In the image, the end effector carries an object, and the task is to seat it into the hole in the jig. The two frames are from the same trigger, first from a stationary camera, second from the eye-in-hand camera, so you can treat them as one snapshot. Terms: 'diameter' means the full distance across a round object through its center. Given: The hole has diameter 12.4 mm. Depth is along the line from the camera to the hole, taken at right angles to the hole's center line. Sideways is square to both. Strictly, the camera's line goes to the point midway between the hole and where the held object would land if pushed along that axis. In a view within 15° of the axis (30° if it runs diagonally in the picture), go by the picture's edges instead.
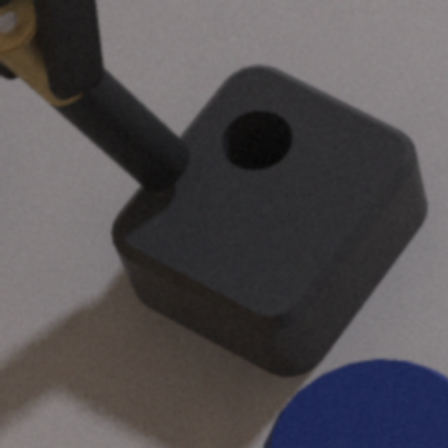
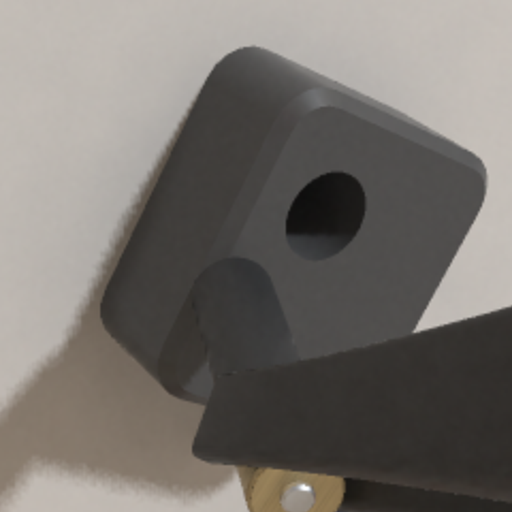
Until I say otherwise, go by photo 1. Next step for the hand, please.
Swing the object's rear end 20° right and 8° closer to the camera, pivoting on its tip. Shift the object 16.3 mm right. Then guide it straight in.

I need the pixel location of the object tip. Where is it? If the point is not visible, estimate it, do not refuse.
(165, 165)

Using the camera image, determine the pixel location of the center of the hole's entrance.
(257, 140)

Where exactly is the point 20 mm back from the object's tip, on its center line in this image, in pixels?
(98, 105)

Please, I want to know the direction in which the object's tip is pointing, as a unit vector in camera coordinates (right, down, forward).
[0.40, 0.44, 0.81]

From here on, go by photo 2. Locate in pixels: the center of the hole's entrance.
(326, 216)

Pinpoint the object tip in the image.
(232, 293)

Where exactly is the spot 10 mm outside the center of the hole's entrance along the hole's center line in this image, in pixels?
(370, 247)

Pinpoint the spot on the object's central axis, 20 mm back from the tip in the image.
(258, 374)

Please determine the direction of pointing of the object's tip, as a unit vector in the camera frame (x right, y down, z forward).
[-0.12, -0.54, 0.83]

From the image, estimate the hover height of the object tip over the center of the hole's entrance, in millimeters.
1.9

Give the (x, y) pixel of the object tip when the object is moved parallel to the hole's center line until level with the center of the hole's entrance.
(224, 286)

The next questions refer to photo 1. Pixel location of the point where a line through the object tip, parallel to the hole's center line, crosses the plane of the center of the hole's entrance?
(167, 171)

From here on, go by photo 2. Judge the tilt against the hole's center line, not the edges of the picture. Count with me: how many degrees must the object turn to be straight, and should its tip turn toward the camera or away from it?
16 degrees, toward the camera.

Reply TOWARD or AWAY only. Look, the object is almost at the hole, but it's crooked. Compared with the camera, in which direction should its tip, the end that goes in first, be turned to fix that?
TOWARD
